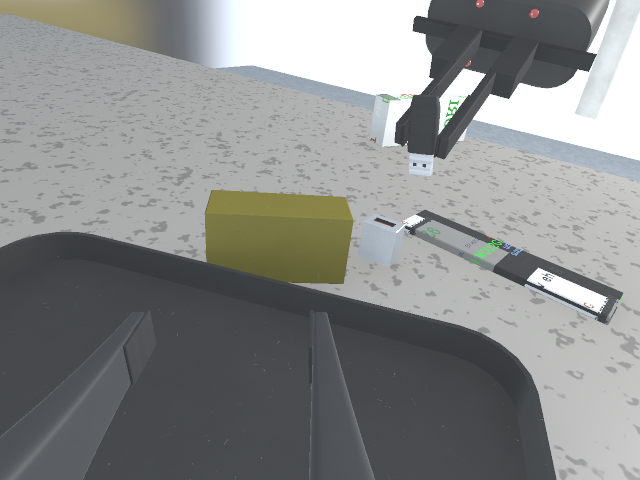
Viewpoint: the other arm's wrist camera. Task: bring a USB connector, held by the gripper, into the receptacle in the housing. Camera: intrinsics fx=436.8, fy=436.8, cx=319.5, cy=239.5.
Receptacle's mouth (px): (384,222)
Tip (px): (420,174)
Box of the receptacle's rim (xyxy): [373, 217, 396, 227]
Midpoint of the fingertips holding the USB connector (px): (419,142)
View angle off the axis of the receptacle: 63.8 degrees
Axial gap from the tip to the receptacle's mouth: 33 mm
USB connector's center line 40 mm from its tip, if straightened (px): (437,99)
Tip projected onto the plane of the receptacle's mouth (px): (408,227)
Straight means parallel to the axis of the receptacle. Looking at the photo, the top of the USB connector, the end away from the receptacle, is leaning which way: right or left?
left
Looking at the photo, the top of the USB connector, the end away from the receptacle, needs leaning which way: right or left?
right
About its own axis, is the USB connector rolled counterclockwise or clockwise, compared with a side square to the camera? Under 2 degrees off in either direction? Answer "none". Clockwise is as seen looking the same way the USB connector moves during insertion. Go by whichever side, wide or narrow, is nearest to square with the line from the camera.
Clockwise
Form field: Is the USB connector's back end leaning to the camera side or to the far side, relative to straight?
The back end leans 3.1° to the far side.
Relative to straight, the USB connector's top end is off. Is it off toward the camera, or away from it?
away
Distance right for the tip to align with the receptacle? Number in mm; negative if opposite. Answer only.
-14
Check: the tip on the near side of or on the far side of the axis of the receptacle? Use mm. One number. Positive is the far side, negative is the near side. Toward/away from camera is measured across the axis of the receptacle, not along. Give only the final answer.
0
